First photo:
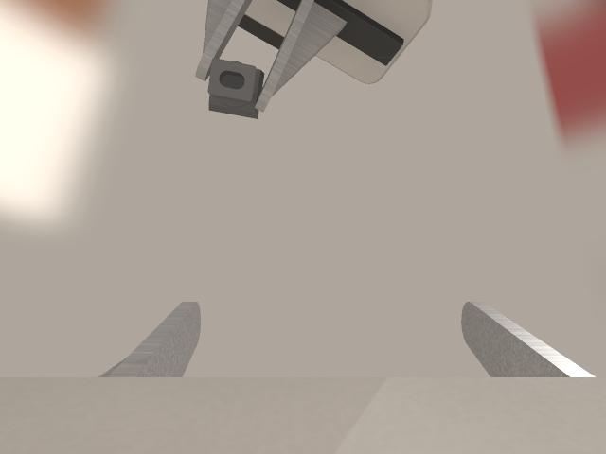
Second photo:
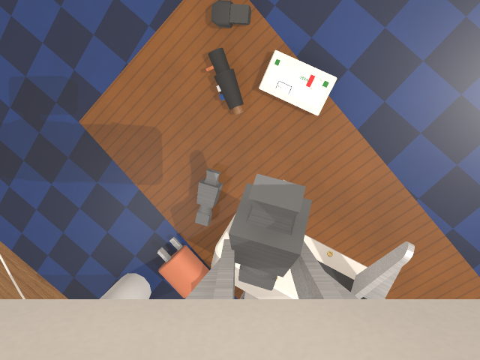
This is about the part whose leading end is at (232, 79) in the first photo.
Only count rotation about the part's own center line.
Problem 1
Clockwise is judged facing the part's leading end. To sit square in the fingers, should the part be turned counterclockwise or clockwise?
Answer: clockwise

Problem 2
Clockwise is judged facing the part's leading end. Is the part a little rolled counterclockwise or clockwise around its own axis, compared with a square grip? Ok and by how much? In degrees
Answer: counterclockwise, 17°

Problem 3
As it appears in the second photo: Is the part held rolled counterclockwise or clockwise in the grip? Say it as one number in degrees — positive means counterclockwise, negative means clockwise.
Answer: -17

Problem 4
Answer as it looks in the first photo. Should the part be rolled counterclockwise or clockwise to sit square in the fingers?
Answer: clockwise
